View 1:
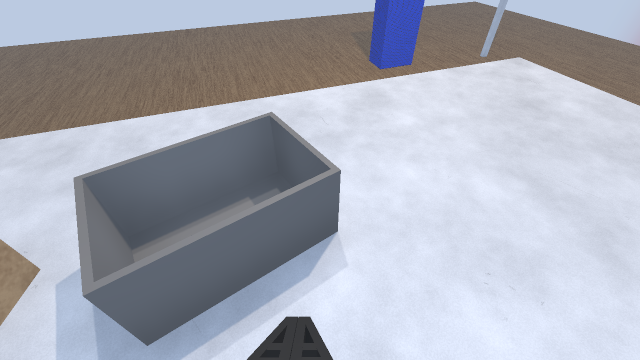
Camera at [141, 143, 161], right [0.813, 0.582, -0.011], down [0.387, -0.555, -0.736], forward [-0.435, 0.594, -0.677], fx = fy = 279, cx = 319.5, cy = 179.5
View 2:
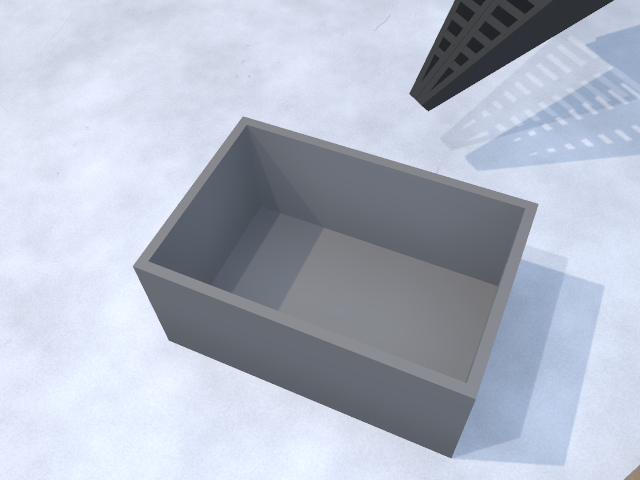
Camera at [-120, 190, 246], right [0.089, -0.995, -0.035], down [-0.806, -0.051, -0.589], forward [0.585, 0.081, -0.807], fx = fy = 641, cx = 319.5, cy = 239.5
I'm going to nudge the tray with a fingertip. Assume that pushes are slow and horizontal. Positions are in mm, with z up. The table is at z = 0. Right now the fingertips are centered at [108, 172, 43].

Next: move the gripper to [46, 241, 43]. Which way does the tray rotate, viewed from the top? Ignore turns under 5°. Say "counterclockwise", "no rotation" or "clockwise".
counterclockwise

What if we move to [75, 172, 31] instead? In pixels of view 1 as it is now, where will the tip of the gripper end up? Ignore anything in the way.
[245, 292]

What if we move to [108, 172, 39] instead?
[298, 328]
